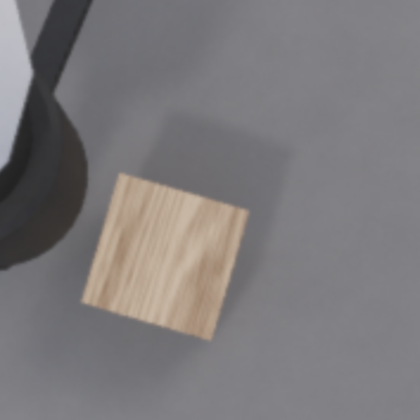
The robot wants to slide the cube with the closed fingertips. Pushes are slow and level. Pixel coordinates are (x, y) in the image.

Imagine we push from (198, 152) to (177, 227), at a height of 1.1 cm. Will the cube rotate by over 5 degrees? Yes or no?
No

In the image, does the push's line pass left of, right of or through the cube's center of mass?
Through it

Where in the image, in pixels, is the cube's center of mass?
(168, 261)

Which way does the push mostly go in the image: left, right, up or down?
down
